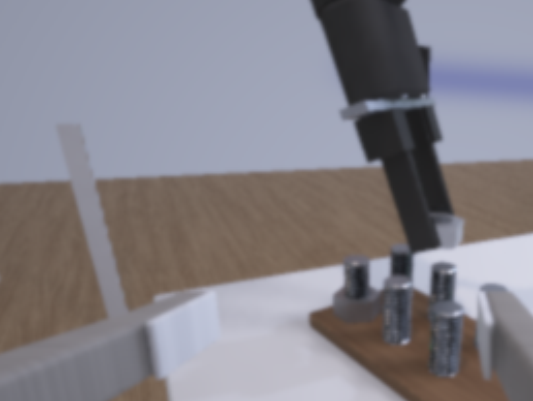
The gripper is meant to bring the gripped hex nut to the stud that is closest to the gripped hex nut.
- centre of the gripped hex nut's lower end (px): [438, 241]
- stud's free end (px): [444, 266]
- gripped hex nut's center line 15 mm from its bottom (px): [439, 222]
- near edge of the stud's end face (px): [443, 271]
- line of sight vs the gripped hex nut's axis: 71°
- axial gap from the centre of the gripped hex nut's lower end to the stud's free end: 15.7 mm
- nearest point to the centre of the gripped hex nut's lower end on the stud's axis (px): [445, 246]
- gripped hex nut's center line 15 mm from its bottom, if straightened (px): [439, 222]
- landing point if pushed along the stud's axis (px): [436, 261]
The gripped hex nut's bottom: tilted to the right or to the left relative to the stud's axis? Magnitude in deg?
0°
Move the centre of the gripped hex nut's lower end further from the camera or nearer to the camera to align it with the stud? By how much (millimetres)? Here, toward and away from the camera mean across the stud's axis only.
Hard to tell from this view: probably between 17.0 mm nearer and 1.0 mm further. I'd look again from closer, or from another side.
